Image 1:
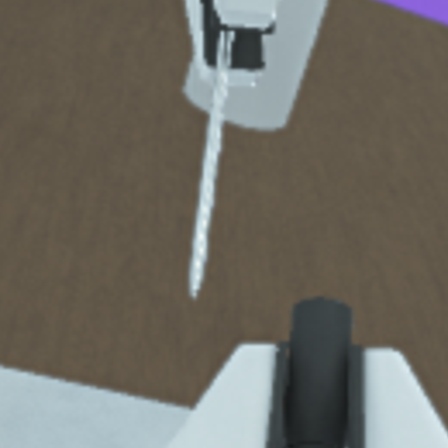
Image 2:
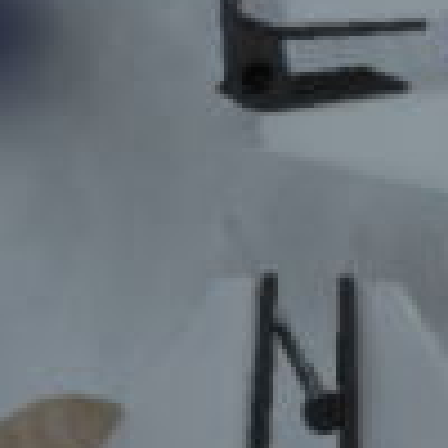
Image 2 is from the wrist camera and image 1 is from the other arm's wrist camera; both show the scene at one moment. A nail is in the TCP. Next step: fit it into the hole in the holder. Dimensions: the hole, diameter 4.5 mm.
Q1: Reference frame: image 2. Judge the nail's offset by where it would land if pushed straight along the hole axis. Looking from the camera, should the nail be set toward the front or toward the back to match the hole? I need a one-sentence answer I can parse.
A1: It should be set toward the front.
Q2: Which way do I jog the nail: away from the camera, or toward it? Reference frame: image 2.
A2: toward
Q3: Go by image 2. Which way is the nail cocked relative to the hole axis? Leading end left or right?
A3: left
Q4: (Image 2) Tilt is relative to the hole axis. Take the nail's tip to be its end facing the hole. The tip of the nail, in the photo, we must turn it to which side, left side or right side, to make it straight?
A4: right
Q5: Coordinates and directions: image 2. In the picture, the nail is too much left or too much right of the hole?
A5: Too much left
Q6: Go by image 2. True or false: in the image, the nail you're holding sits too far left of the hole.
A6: True
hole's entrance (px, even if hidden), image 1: (322, 308)
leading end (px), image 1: (193, 297)
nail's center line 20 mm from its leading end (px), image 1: (210, 161)
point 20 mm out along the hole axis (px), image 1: (329, 181)
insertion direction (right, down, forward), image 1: [-0.04, 0.93, -0.37]
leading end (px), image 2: (227, 212)
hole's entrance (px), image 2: (258, 79)
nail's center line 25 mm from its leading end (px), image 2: (262, 285)
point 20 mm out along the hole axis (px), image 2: (265, 123)
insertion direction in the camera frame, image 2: [-0.08, -0.34, 0.94]
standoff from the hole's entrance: 0.7 mm
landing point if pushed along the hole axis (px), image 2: (227, 210)
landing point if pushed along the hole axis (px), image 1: (192, 301)
